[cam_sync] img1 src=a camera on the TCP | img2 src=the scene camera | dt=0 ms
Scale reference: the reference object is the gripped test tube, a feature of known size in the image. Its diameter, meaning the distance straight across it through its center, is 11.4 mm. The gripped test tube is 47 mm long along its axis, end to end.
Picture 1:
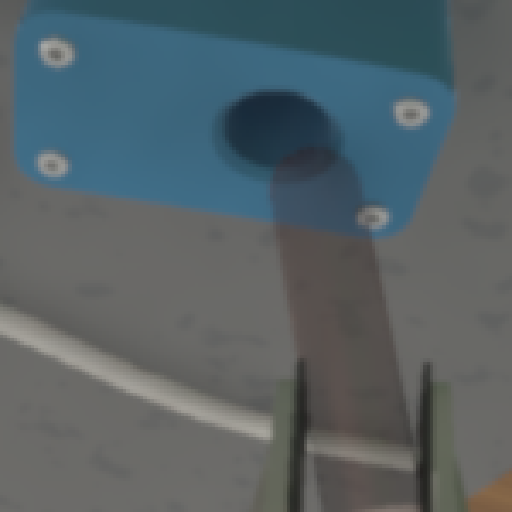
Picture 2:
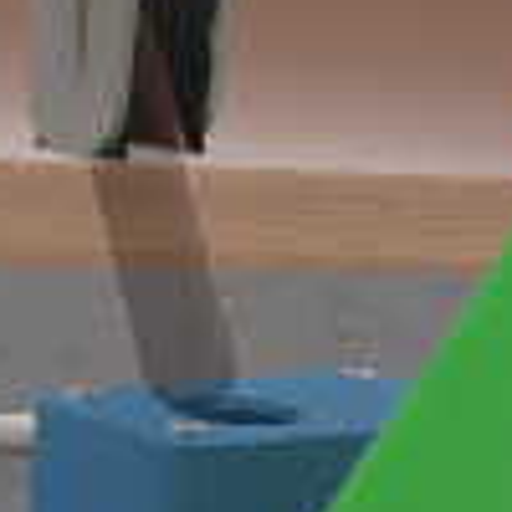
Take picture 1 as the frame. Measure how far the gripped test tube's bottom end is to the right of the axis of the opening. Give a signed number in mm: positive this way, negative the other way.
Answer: +4.1
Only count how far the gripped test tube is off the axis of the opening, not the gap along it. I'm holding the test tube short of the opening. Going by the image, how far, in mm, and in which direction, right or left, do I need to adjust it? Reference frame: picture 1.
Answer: 4.1 mm, left
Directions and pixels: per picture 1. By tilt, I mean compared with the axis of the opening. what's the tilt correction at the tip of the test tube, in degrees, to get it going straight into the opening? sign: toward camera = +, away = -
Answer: -13°
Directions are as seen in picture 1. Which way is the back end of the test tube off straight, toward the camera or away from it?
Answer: Away from the camera, by 13°.
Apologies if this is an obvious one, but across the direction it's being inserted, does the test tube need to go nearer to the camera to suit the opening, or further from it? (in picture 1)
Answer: nearer
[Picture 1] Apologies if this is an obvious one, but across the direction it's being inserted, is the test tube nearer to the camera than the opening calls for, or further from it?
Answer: further
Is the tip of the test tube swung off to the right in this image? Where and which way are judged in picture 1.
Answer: No.
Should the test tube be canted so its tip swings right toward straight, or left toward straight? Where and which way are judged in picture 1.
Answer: Right
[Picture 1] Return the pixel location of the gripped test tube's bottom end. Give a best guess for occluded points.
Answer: (308, 154)
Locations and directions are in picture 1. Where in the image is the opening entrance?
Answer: (277, 138)
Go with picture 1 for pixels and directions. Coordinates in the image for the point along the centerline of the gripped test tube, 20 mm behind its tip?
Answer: (335, 296)
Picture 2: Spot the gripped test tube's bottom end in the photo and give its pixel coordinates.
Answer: (199, 406)
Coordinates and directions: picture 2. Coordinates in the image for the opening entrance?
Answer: (235, 411)
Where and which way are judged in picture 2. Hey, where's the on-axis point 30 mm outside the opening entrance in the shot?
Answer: (255, 161)
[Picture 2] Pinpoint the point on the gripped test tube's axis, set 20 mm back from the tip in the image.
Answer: (159, 245)
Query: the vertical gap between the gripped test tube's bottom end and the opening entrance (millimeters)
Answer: 0.5
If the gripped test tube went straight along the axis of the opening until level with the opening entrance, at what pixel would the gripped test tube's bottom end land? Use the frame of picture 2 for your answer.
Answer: (199, 410)
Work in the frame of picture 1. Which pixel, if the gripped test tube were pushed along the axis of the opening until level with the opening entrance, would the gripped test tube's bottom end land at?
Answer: (308, 151)
